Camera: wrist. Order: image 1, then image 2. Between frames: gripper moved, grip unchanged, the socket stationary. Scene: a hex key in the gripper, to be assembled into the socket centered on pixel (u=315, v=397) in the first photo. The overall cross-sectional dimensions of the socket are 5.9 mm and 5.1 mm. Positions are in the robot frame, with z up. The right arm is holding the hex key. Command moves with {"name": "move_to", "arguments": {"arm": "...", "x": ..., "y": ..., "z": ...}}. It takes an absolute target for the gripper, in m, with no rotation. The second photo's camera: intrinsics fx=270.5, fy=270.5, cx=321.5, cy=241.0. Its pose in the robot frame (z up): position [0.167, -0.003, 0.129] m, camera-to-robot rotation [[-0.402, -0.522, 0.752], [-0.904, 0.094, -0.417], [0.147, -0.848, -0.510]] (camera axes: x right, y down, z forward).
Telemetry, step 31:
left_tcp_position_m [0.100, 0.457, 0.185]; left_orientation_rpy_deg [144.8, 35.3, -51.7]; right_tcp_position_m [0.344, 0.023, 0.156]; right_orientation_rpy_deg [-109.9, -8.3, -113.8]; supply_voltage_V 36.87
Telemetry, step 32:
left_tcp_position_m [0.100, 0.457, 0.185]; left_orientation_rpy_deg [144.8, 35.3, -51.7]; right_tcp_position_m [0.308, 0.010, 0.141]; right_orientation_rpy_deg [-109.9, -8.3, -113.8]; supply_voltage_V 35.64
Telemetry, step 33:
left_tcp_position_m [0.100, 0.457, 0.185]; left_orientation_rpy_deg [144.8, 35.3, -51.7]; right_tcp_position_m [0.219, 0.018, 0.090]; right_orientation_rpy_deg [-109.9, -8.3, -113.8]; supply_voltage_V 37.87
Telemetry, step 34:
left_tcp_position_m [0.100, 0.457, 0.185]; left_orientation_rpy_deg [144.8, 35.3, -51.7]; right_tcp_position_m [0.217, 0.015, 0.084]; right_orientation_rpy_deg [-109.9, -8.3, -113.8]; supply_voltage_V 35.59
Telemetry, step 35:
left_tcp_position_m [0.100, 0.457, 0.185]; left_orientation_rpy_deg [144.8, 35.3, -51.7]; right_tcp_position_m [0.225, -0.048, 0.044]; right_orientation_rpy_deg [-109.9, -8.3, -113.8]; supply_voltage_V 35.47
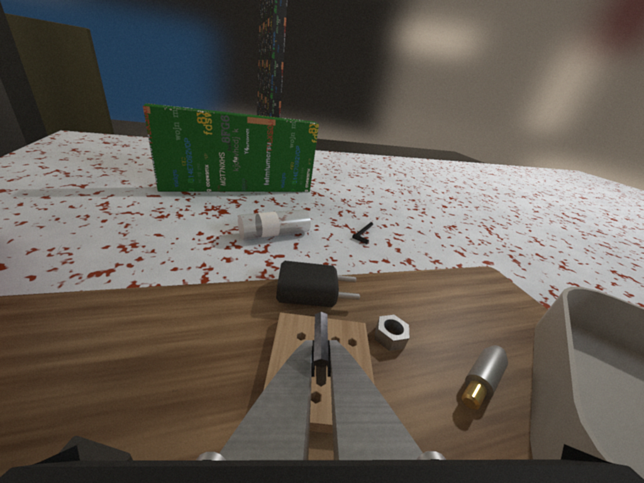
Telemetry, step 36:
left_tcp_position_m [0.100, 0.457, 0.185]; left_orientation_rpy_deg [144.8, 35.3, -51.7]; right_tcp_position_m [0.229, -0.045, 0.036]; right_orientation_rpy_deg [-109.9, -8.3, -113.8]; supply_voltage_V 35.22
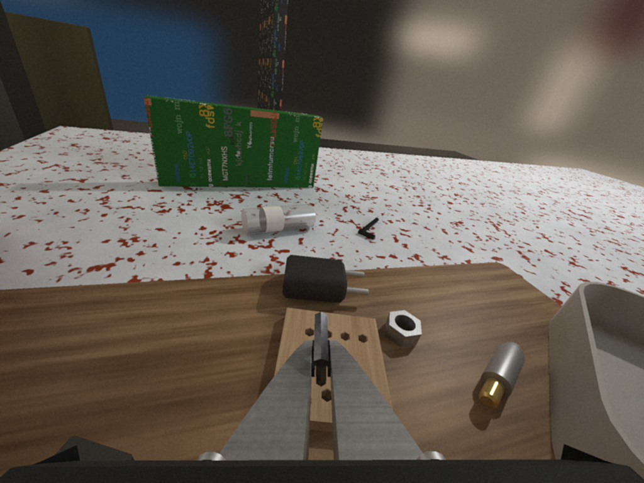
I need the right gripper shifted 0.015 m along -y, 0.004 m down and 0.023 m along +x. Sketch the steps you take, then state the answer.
Now at [0.229, -0.045, 0.036]
Move by [0.023, -0.015, -0.004]
x: 0.229 + 0.023 = 0.252
y: -0.045 - 0.015 = -0.060
z: 0.036 - 0.004 = 0.032
Answer: {"name": "move_to", "arguments": {"arm": "right", "x": 0.252, "y": -0.060, "z": 0.032}}
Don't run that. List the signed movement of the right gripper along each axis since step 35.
[0.004, 0.003, -0.008]
